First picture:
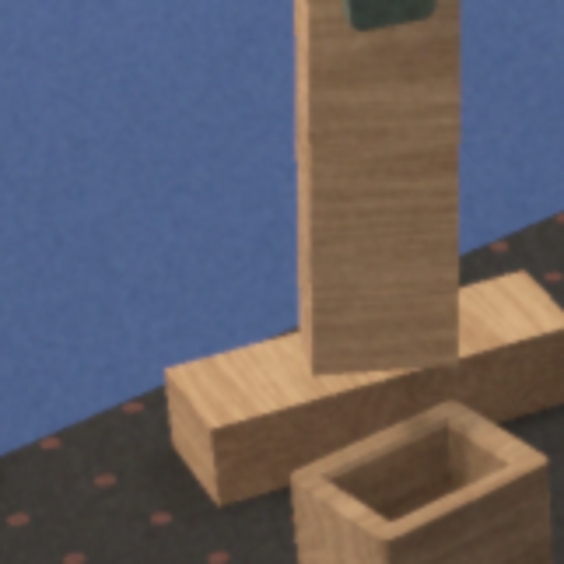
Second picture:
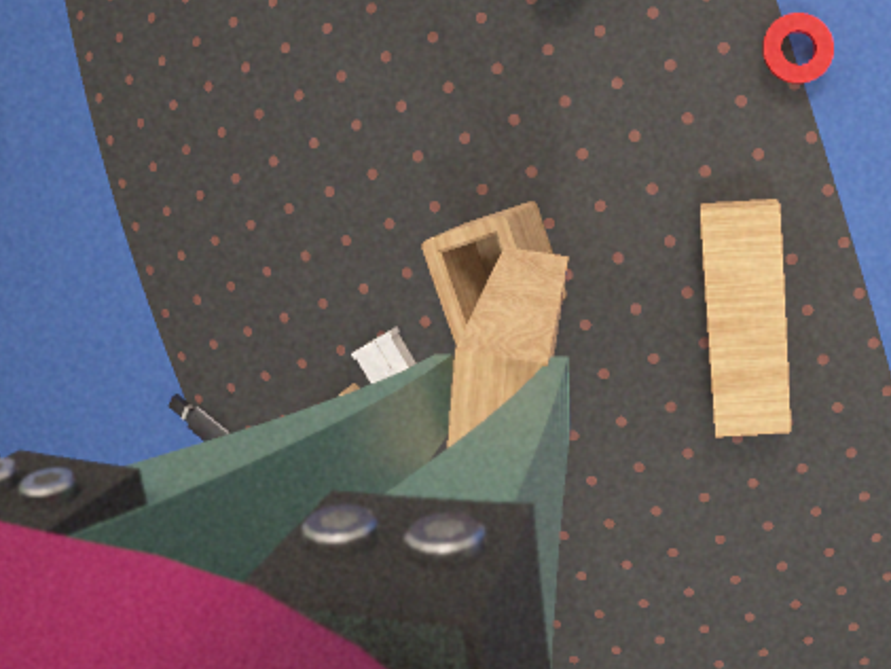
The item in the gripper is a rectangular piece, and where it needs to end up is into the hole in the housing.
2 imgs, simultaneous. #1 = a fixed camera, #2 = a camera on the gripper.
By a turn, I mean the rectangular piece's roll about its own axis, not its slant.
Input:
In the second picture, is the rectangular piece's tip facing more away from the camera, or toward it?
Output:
Away

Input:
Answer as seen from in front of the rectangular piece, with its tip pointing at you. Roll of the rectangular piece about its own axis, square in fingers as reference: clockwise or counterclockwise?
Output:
Counterclockwise
